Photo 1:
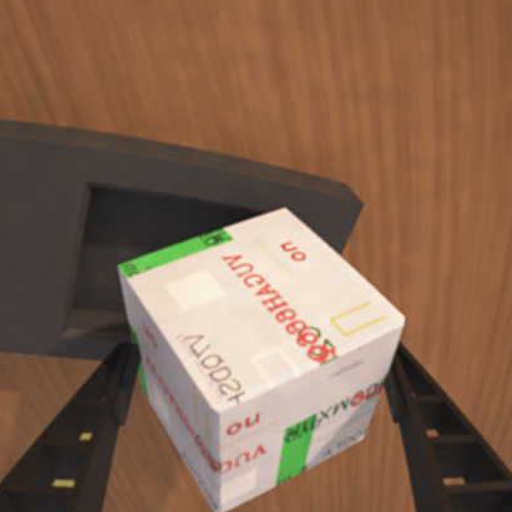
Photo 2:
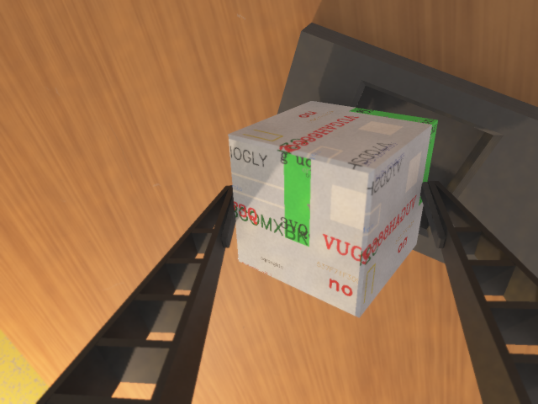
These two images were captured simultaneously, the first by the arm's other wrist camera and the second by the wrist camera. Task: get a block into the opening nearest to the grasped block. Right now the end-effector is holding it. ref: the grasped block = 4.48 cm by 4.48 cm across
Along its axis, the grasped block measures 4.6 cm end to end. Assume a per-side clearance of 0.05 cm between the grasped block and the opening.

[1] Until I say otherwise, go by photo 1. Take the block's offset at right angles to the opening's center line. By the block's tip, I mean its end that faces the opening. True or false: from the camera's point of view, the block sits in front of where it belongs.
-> False
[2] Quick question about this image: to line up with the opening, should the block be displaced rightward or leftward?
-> It should be displaced leftward.
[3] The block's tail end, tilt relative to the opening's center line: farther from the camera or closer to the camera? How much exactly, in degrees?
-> 8.6° farther
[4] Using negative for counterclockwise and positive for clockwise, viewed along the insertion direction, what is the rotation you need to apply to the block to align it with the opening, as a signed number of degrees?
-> +20.1°
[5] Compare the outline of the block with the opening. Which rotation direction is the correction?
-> Clockwise
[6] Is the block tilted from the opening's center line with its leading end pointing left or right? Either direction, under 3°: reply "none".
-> left
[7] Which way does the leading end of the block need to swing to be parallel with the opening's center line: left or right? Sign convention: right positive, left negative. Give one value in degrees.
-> 17.1
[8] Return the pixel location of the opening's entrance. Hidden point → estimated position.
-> (161, 276)
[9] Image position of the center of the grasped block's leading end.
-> (207, 300)
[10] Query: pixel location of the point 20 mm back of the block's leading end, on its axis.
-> (246, 350)
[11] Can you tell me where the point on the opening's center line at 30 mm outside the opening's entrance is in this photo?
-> (175, 348)
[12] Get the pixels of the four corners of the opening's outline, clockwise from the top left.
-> (91, 189), (264, 218), (216, 347), (68, 332)
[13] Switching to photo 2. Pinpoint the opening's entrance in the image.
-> (398, 165)
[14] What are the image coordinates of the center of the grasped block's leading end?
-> (364, 170)
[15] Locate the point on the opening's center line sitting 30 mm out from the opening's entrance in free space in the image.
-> (389, 211)
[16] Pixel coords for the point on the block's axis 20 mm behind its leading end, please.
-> (336, 191)
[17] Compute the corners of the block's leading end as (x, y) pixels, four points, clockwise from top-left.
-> (314, 103), (435, 121), (415, 239), (312, 206)
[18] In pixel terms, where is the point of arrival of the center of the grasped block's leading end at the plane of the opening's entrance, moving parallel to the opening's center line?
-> (368, 157)
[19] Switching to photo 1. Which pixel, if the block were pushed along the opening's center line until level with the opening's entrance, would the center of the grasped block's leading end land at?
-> (201, 278)
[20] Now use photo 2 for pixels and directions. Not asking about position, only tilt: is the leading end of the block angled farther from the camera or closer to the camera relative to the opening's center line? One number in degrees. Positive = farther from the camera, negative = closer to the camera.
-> 4.4
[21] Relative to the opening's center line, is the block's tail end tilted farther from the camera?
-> no
